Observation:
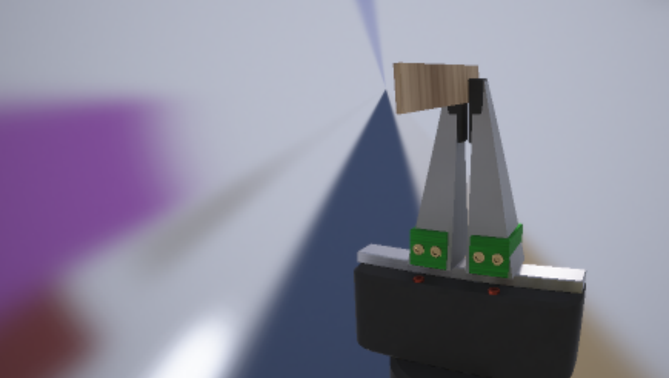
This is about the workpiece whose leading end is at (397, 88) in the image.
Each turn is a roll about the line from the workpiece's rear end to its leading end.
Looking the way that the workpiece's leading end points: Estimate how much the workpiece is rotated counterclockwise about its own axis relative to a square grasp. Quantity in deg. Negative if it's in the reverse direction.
-3
